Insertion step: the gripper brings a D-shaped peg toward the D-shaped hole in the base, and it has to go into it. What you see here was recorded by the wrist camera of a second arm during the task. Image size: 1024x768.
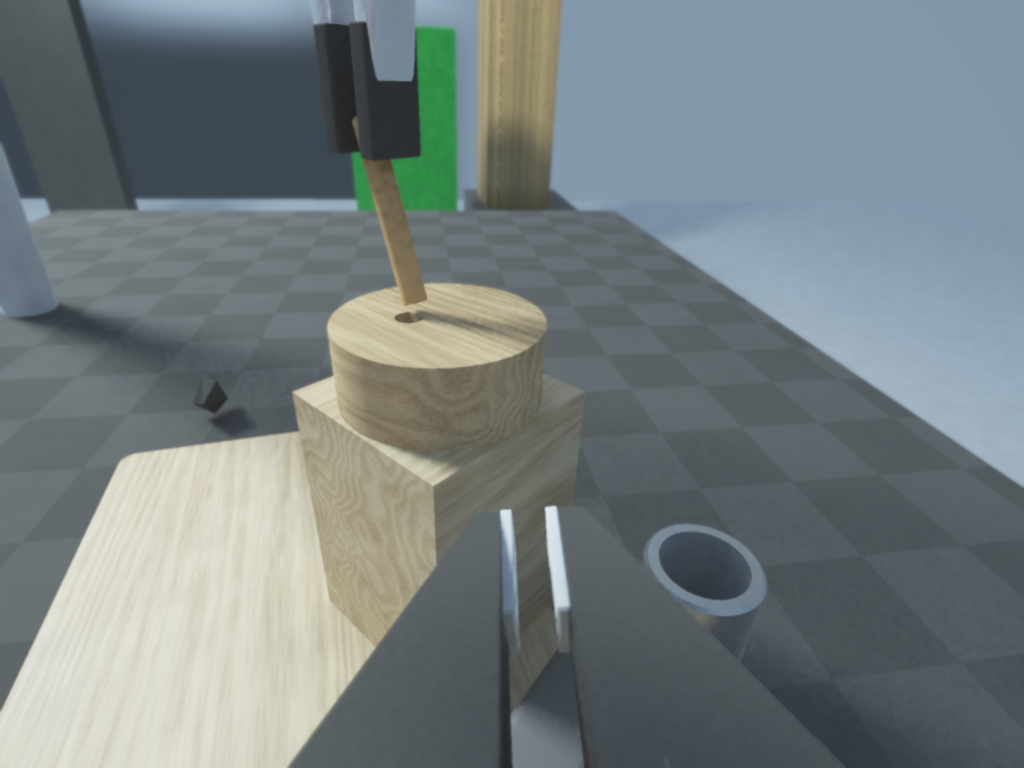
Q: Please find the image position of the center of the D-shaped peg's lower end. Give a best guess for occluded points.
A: [415, 302]

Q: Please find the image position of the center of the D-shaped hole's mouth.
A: [409, 317]

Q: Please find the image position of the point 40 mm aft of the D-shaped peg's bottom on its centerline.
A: [381, 175]

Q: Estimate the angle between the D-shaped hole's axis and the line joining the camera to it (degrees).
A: 68°

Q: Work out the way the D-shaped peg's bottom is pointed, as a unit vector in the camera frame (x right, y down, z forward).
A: [0.22, 0.94, 0.28]

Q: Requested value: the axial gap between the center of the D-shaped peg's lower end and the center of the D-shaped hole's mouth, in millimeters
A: 3.6 mm

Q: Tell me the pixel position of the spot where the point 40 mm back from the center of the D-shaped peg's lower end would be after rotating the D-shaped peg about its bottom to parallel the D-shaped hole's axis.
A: [409, 173]

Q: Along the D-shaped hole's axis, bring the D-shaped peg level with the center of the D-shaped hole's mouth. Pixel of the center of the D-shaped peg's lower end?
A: [416, 312]

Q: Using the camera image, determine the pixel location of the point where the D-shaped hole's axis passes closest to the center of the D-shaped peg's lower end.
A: [408, 307]

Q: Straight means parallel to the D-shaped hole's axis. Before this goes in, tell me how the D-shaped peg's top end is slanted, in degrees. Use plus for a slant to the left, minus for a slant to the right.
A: +12°

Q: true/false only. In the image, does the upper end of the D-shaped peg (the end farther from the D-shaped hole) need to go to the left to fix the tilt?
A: false

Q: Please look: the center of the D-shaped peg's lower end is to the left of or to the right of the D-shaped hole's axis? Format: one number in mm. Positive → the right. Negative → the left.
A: +2.3

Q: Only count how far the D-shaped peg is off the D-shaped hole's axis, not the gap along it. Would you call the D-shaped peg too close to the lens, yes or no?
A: No

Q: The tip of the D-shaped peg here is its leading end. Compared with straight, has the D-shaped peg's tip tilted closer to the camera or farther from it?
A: Closer to the camera.

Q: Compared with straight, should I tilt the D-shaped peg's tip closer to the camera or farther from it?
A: Farther from the camera.
